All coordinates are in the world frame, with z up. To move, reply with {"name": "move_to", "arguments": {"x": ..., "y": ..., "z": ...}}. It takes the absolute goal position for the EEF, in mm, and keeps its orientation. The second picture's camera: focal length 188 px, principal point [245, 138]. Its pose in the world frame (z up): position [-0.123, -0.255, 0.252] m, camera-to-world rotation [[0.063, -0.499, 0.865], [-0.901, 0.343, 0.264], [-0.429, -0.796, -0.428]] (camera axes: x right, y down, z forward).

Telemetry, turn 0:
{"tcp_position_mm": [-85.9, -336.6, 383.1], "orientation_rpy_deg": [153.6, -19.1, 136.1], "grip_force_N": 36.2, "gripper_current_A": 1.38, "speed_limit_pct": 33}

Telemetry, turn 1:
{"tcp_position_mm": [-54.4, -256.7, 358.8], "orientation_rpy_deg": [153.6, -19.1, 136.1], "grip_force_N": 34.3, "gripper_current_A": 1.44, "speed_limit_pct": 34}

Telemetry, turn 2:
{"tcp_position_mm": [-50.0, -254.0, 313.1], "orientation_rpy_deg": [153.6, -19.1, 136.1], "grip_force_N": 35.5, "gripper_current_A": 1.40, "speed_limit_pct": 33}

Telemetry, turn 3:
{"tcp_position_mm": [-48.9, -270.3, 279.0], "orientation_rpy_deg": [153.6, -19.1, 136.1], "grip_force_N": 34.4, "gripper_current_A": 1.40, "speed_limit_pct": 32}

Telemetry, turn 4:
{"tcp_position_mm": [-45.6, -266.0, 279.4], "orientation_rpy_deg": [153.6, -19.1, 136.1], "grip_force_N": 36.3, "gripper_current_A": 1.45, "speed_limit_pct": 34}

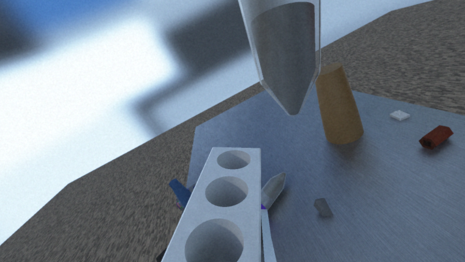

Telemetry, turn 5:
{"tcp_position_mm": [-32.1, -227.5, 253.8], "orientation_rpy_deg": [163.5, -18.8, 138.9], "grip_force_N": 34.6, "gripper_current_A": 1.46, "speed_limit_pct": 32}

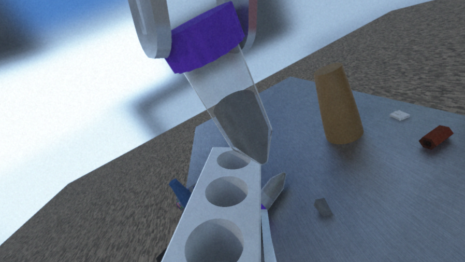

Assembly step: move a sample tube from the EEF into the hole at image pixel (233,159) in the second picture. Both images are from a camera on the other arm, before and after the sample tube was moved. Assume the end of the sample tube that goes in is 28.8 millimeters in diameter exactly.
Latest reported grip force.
34.6 N
